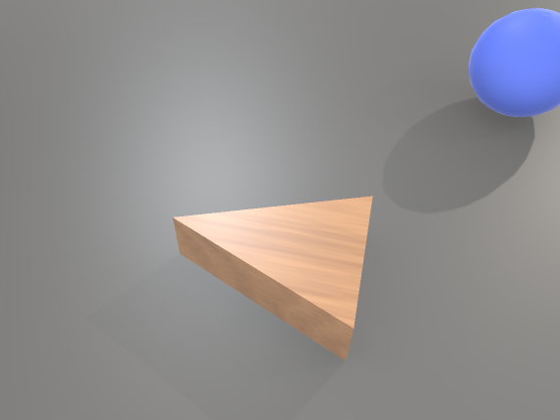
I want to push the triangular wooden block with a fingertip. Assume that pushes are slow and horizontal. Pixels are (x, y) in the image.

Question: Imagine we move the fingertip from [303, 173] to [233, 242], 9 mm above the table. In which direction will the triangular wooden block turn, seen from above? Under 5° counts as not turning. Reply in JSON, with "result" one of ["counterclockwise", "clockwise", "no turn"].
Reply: {"result": "counterclockwise"}
